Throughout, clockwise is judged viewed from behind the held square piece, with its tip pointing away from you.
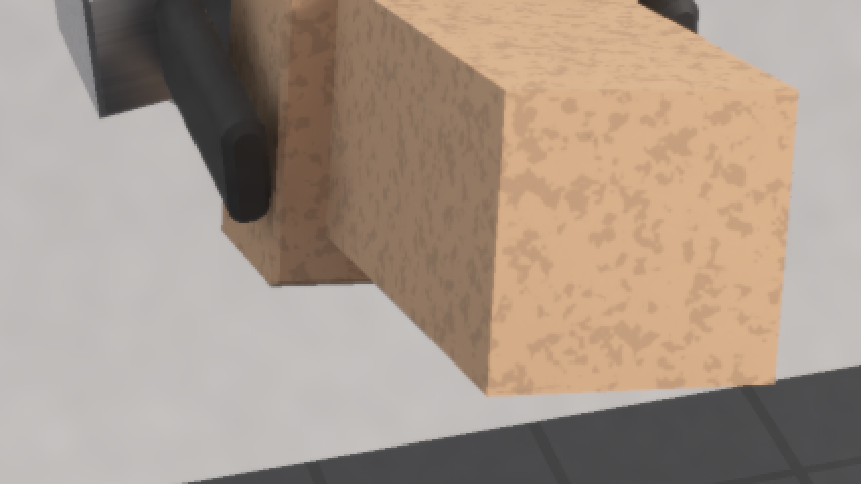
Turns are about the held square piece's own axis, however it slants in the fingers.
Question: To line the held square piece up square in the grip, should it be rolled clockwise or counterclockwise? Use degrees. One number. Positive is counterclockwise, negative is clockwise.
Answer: -15
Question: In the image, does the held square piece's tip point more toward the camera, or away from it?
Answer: Toward
